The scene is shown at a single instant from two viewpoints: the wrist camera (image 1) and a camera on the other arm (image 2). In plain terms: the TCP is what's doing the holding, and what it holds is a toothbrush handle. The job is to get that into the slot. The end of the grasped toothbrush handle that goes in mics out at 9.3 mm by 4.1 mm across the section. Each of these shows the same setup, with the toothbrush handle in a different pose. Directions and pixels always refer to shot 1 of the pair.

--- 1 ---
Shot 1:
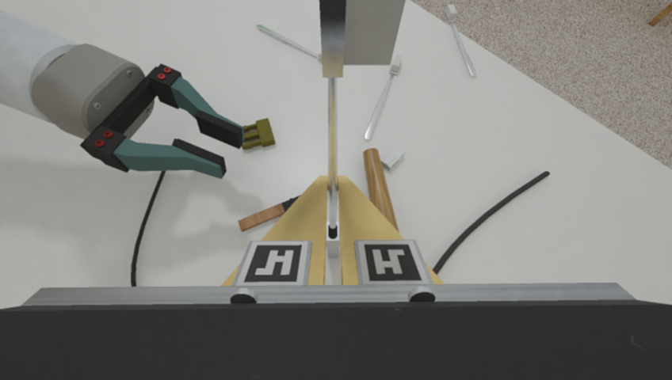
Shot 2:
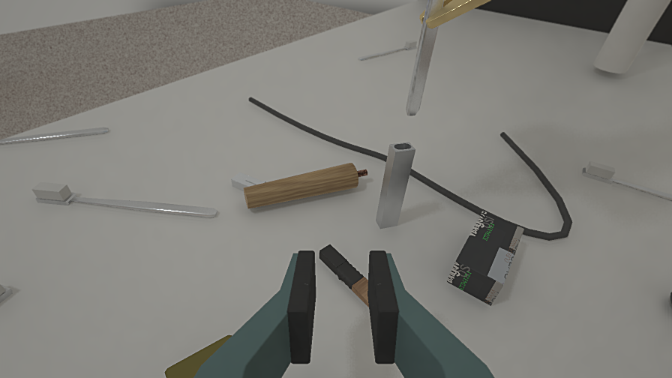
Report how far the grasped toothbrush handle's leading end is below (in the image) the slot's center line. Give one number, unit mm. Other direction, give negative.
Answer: +1
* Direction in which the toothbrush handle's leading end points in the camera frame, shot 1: [-0.01, 0.41, 0.91]
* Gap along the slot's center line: 23 mm

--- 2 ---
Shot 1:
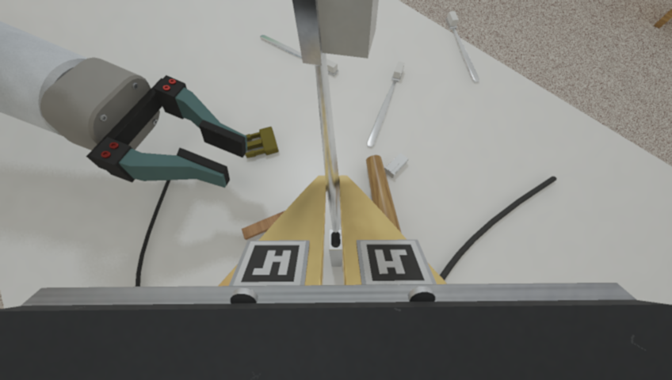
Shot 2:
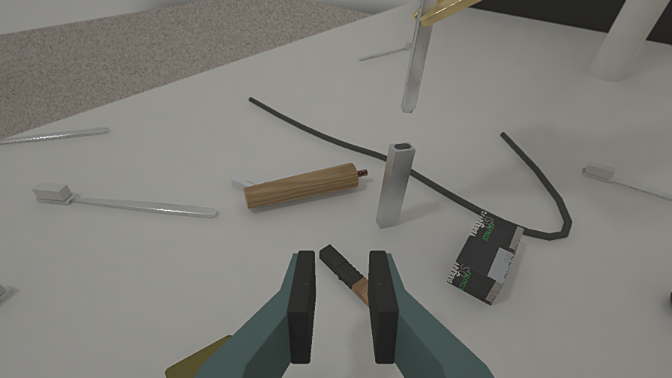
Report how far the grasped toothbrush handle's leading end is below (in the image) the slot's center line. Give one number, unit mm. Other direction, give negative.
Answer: -1
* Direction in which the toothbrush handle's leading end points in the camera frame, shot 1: [0.04, 0.46, 0.89]
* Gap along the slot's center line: 25 mm

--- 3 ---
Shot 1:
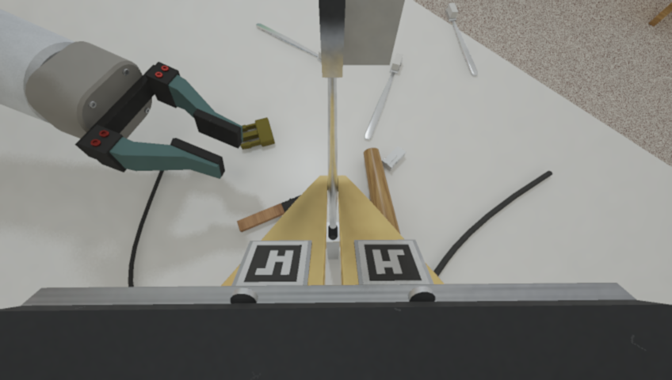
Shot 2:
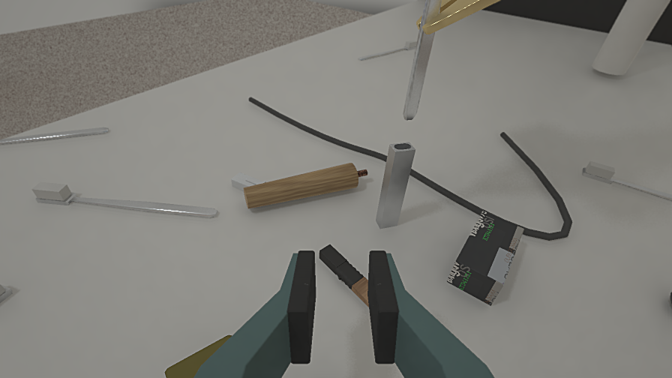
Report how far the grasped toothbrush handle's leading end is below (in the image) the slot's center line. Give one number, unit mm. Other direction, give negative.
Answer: 0
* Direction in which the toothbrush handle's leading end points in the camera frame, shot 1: [-0.01, 0.41, 0.91]
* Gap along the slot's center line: 20 mm

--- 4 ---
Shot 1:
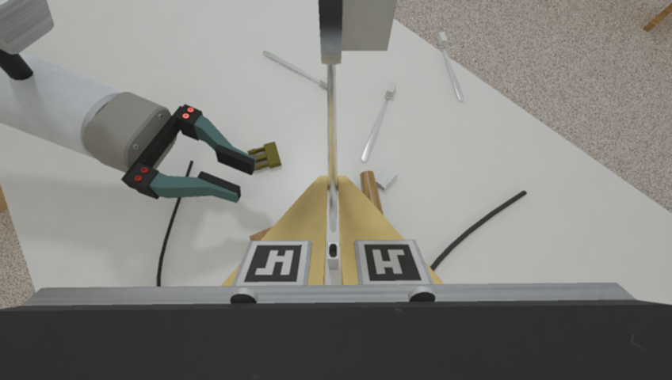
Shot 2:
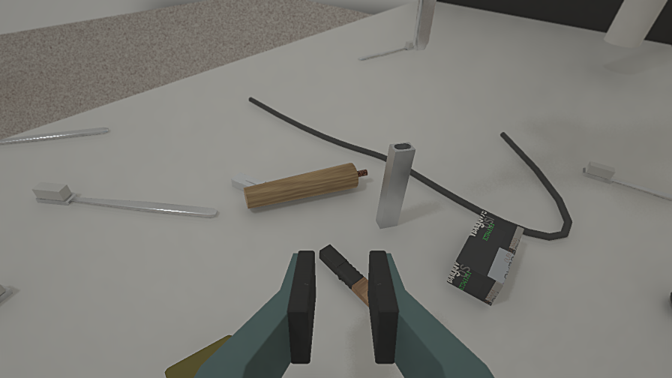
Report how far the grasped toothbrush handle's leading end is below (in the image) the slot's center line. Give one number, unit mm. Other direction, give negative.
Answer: -2
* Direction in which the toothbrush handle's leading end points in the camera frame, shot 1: [-0.01, 0.46, 0.89]
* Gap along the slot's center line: 63 mm

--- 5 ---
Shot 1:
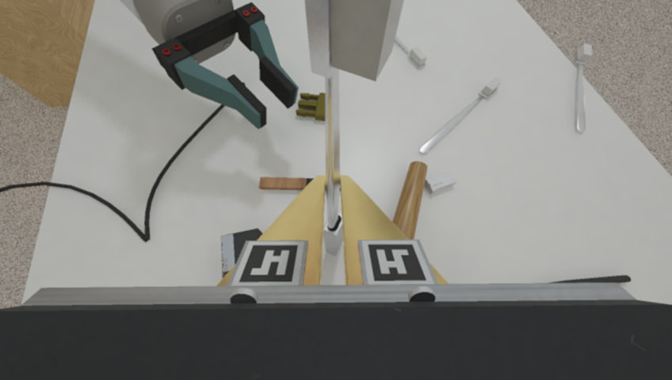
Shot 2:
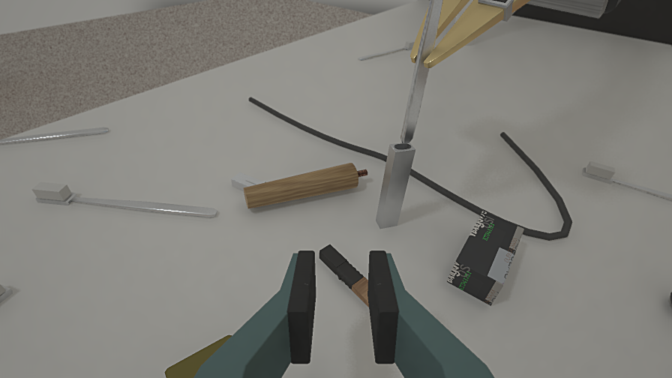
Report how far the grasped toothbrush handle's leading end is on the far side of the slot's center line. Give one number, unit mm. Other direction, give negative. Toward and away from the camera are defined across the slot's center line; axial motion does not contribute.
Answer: -1
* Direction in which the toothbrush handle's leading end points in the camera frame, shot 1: [-0.01, 0.41, 0.91]
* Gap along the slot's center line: 3 mm

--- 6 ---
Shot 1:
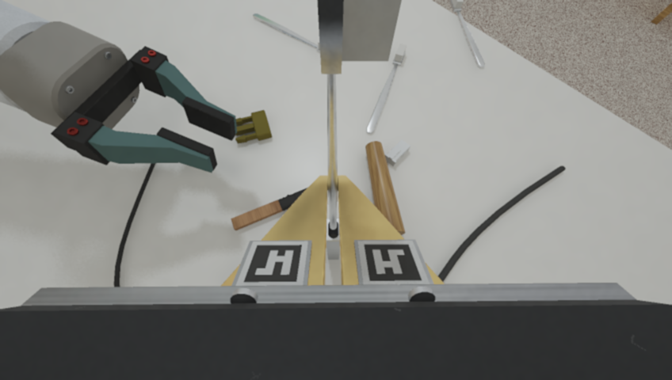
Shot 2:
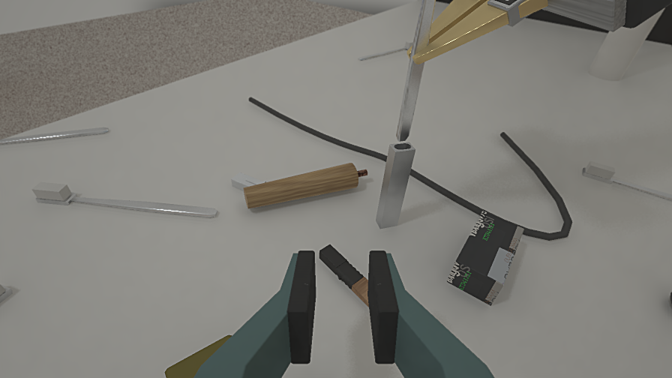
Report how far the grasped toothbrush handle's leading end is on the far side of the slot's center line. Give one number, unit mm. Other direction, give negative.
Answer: +2
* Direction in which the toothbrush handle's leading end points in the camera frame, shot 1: [-0.01, 0.42, 0.91]
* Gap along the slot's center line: 5 mm
